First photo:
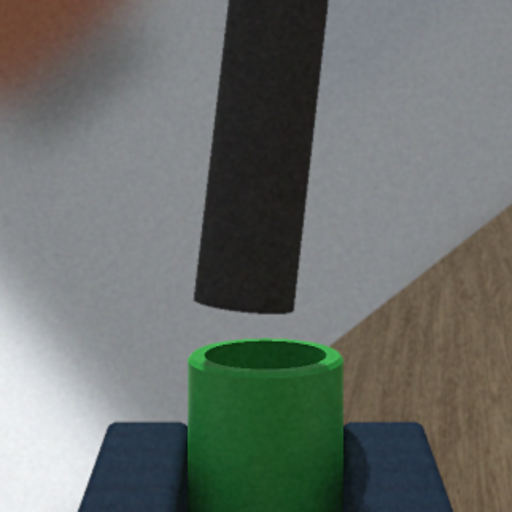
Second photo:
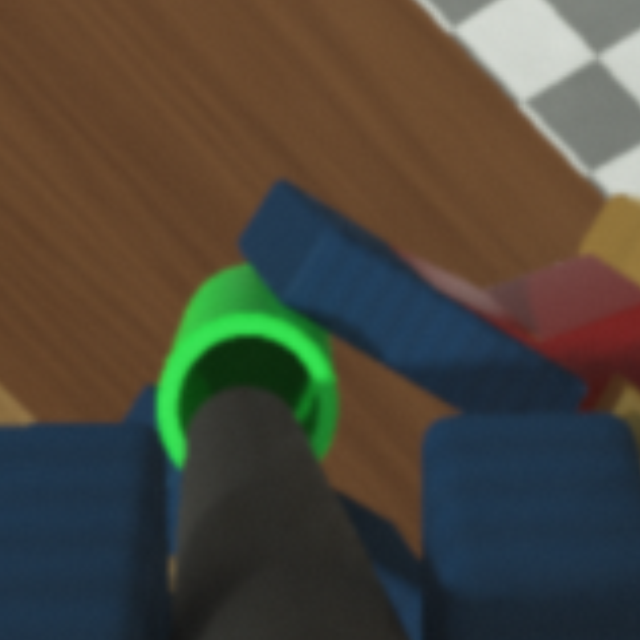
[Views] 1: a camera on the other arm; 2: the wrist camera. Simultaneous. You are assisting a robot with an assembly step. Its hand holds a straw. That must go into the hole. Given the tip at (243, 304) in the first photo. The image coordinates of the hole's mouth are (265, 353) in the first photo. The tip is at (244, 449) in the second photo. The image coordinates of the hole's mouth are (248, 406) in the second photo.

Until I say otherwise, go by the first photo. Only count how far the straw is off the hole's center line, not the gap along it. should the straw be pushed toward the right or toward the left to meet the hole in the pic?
toward the right

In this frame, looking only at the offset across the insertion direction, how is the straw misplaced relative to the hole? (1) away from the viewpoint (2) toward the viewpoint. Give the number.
2

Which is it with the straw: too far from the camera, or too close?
Too close to the camera, 1 mm.

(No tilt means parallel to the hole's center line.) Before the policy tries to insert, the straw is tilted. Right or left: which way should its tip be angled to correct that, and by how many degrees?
Right, 7 degrees

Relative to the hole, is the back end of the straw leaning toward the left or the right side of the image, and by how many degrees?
Toward the right side, 7 degrees
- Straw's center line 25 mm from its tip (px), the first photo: (272, 51)
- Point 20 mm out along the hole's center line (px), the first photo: (265, 152)
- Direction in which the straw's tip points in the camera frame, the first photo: [-0.11, 0.99, -0.04]
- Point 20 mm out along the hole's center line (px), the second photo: (242, 461)
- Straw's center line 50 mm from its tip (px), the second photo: (265, 554)
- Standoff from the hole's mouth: 5 mm
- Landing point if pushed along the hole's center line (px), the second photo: (246, 436)
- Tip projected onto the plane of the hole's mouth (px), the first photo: (243, 356)
